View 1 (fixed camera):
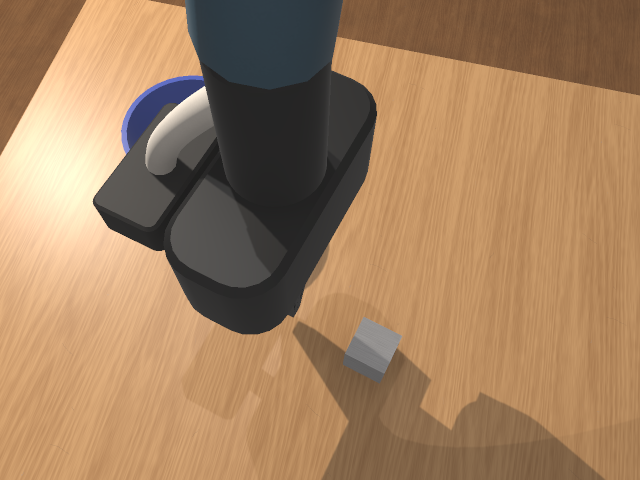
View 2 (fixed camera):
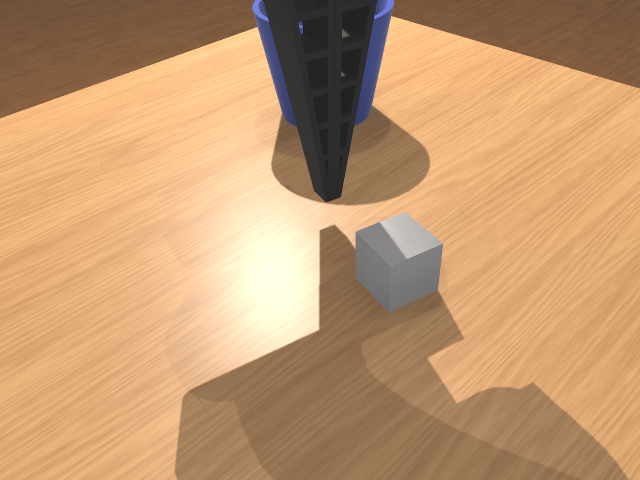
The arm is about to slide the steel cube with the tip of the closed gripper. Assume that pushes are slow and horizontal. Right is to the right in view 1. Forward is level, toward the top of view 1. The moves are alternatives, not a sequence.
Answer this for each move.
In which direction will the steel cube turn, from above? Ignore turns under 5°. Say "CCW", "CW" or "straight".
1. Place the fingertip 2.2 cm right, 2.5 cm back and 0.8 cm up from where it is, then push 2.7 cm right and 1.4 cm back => CCW
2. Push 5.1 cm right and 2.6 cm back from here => straight
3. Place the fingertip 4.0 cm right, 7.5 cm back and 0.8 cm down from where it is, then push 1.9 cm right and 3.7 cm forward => CCW
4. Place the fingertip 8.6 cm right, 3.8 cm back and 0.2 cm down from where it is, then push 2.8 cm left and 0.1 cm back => CW
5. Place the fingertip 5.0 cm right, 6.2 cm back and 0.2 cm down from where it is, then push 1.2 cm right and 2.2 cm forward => CCW
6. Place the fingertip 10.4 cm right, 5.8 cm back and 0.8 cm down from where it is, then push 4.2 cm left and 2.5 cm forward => straight
